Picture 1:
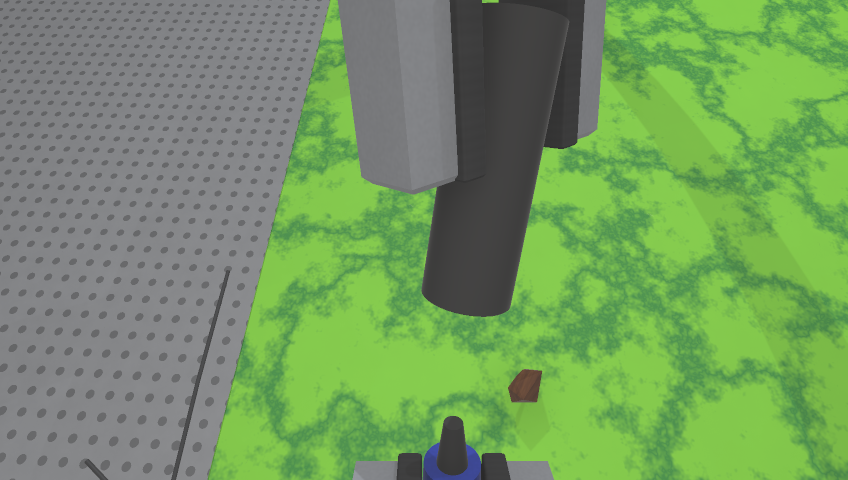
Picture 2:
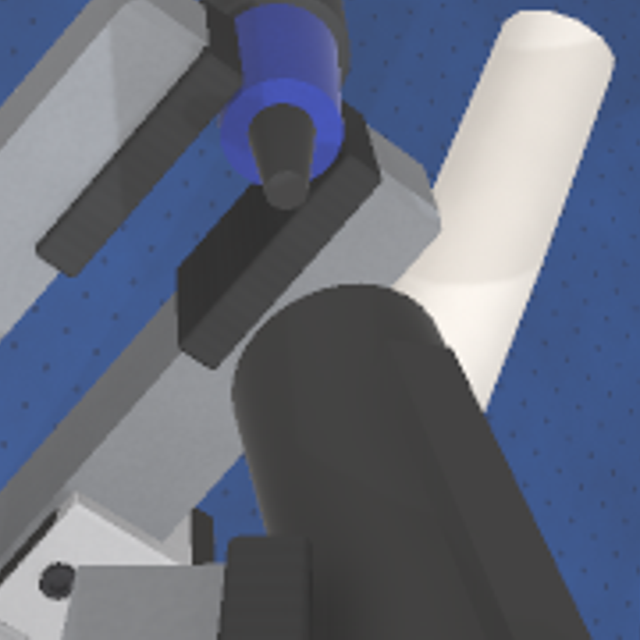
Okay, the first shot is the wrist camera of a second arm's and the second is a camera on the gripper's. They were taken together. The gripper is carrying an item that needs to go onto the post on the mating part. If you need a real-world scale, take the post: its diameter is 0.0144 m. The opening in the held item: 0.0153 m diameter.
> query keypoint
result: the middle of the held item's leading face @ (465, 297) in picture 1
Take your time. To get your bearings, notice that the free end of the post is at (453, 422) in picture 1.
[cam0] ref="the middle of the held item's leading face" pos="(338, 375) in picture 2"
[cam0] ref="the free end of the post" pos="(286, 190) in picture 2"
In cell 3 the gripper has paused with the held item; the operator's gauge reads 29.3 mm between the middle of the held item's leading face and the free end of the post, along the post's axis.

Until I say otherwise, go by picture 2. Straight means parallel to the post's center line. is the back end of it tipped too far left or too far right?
right
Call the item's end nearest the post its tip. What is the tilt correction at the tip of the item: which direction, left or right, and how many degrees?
Right, 9°
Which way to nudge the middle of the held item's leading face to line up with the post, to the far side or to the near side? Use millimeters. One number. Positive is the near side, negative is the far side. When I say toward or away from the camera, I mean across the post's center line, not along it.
-0.2
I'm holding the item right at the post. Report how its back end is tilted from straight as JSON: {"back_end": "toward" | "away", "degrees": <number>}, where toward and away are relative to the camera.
{"back_end": "away", "degrees": 2}
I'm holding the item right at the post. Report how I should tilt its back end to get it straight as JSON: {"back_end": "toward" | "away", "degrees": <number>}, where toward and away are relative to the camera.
{"back_end": "toward", "degrees": 2}
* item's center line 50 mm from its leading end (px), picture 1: (513, 29)
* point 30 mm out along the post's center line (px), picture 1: (456, 299)
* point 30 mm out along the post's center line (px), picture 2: (303, 388)
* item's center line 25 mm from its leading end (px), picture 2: (426, 613)
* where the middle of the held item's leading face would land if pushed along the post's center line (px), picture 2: (316, 184)
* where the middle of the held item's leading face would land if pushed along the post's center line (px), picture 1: (461, 415)
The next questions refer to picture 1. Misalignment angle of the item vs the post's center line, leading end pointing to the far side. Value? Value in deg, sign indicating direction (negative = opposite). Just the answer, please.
-6
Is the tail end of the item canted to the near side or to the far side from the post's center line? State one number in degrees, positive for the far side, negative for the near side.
6
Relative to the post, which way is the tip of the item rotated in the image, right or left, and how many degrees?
Left, 8 degrees
